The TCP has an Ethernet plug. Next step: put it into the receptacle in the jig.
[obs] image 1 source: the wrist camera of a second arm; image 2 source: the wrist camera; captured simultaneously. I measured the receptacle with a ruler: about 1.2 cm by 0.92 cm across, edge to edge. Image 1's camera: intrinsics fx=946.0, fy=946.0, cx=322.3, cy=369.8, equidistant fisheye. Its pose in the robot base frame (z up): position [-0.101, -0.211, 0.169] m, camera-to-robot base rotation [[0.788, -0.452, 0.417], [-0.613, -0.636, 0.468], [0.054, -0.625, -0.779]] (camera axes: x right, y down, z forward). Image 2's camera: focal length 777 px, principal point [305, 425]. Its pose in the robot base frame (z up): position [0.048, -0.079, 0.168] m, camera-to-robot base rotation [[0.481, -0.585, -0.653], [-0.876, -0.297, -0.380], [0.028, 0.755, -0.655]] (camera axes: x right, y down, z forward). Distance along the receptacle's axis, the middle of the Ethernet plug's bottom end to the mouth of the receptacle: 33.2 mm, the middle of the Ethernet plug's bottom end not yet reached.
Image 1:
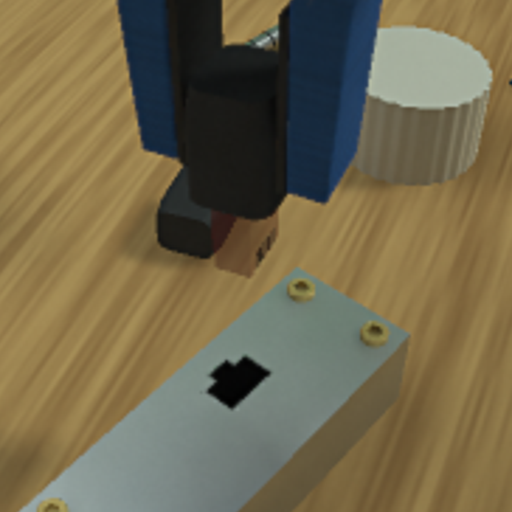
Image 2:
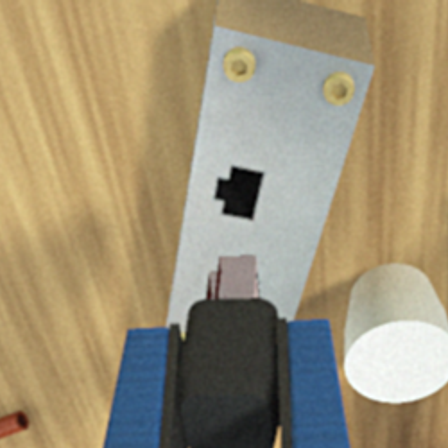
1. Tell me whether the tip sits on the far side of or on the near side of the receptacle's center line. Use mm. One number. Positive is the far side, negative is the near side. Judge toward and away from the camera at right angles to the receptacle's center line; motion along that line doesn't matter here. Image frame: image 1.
+2.3
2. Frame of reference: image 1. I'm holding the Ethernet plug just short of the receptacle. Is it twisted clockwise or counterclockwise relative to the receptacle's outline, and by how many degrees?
Counterclockwise, 16.0 degrees.
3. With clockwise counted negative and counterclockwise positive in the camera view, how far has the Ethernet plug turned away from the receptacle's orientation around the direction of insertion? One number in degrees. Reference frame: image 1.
+16.0°
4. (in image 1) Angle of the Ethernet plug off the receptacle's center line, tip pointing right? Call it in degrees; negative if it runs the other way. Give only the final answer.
+0.6
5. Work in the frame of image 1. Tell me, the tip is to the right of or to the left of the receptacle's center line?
Right
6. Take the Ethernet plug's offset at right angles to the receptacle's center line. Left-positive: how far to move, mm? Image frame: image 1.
2.0 mm
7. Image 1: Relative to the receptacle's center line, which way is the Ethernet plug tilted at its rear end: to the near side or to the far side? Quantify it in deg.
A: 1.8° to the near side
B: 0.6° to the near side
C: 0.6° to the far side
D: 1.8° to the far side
D
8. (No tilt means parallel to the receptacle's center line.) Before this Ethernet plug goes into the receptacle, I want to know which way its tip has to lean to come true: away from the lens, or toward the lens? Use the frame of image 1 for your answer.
Away from the lens
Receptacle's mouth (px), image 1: [238, 382]
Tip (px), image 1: [247, 252]
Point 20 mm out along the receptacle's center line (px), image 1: [237, 314]
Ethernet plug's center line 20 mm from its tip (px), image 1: [246, 159]
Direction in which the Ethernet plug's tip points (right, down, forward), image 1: [-0.04, 0.65, 0.76]
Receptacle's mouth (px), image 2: [242, 193]
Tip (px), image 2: [240, 281]
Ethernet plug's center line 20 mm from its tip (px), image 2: [234, 356]
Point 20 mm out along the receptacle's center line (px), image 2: [239, 250]
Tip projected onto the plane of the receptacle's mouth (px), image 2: [245, 181]
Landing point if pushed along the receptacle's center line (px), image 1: [248, 373]
